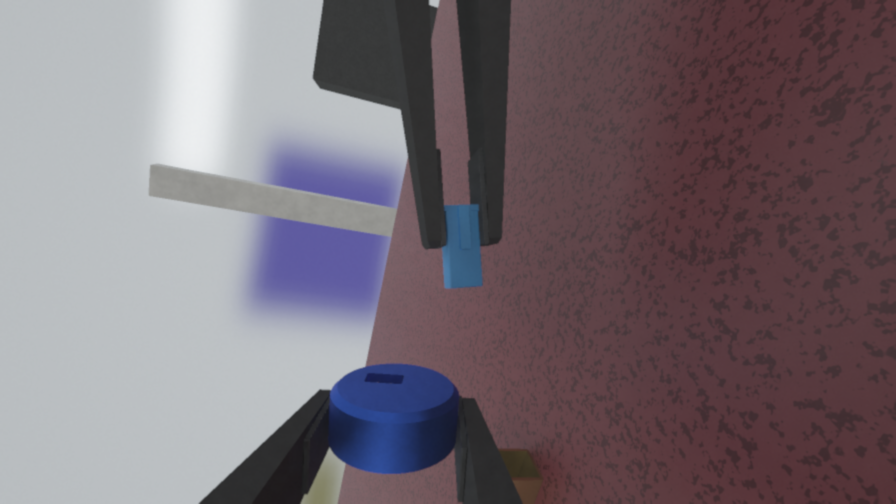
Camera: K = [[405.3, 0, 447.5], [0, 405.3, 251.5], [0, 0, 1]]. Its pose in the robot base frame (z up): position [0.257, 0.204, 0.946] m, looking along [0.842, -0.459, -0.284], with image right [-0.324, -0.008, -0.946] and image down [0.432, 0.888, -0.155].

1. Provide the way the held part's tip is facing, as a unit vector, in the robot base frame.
[0.37, 0.91, -0.20]
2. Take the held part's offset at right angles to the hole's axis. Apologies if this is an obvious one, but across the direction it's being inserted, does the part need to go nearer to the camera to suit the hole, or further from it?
nearer
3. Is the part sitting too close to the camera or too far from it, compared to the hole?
Too far
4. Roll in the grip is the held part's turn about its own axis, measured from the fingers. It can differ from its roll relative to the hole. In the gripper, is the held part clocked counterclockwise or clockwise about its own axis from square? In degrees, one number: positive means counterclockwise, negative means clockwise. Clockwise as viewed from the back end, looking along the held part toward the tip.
8
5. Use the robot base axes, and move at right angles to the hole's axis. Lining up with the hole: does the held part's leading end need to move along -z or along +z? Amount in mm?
24.1 mm +z
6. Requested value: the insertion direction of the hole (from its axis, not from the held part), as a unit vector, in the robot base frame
[0.53, 0.84, -0.11]
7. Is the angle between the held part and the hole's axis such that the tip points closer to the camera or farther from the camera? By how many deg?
8° closer
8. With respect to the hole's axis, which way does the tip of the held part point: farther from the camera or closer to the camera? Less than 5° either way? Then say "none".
closer
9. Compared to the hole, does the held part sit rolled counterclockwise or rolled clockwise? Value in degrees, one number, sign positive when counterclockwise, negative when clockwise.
18
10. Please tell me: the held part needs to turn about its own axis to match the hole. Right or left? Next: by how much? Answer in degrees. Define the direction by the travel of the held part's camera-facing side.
18° left
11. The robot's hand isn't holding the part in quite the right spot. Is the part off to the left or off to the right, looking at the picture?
It's off to the right.
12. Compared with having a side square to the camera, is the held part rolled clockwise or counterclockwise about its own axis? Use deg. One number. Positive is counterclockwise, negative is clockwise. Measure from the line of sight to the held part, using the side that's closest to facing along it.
20
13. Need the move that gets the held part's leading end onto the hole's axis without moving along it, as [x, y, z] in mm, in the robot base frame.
[1.7, 2.2, 24.1]
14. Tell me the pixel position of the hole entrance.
(384,378)
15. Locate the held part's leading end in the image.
(463,287)
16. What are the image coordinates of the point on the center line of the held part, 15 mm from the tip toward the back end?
(460,241)
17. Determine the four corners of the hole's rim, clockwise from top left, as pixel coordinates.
(367,372), (404,375), (401,384), (363,381)
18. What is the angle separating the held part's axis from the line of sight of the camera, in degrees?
88
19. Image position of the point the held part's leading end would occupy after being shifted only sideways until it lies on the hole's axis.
(389,285)
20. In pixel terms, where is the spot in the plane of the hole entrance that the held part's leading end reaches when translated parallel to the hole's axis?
(456,375)
